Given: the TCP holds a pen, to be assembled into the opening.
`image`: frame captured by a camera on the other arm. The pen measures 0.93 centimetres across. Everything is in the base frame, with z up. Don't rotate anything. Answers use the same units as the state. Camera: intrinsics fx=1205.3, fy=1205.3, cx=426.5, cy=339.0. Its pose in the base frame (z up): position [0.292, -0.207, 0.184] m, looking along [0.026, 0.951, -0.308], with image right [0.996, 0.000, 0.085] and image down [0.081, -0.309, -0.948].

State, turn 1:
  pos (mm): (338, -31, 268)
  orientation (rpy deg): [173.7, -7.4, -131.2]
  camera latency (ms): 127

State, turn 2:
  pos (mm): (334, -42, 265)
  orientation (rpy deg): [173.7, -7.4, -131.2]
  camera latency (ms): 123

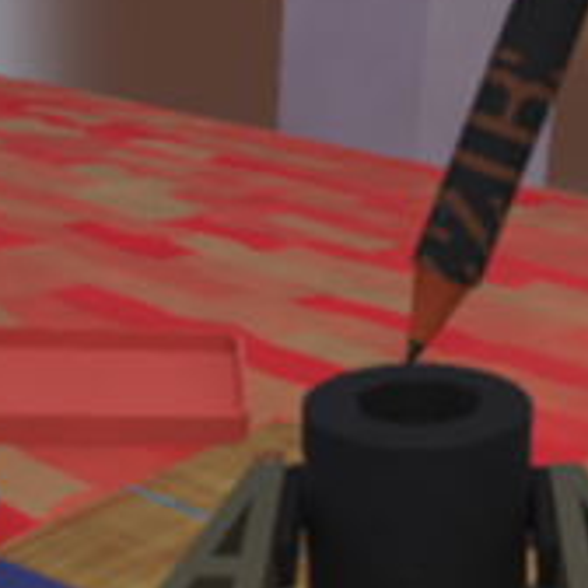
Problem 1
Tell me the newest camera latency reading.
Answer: 123 ms
